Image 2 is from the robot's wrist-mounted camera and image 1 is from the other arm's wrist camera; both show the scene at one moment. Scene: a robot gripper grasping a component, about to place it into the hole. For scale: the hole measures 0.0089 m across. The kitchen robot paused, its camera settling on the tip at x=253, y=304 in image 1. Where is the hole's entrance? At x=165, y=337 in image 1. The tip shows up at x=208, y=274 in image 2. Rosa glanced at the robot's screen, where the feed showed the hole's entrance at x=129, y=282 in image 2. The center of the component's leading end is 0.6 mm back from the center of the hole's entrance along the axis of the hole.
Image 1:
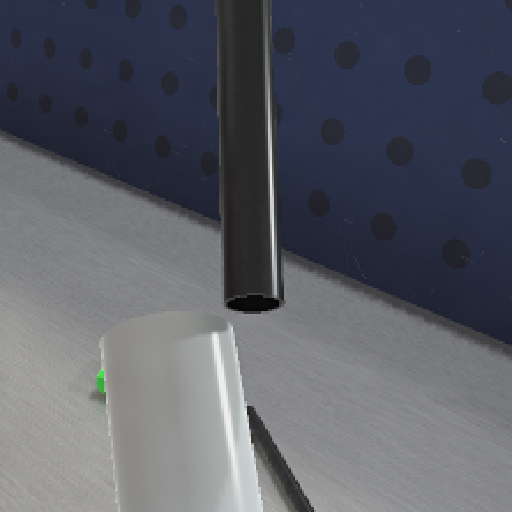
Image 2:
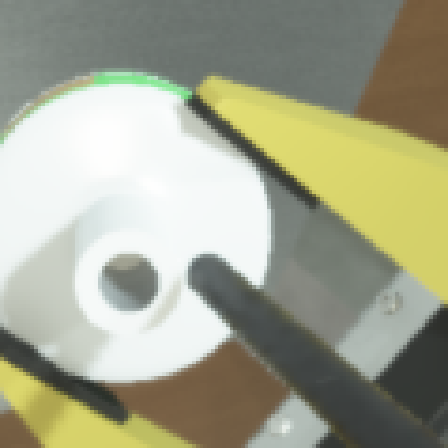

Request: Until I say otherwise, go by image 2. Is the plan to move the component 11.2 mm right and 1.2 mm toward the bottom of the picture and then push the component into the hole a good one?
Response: Not yet. That move goes the wrong way. Swing the component's rear end 8° left, pivoting on its tip. Shift the component 11.2 mm left and 1.2 mm toward the bottom of the picture. Then guide it straight in.
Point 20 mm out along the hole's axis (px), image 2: x=134, y=316
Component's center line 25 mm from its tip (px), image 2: x=251, y=314
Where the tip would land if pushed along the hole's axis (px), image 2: x=207, y=273
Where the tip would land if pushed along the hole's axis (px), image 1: x=254, y=309

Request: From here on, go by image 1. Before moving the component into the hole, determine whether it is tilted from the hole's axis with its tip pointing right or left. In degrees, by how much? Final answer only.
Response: Left, 7°
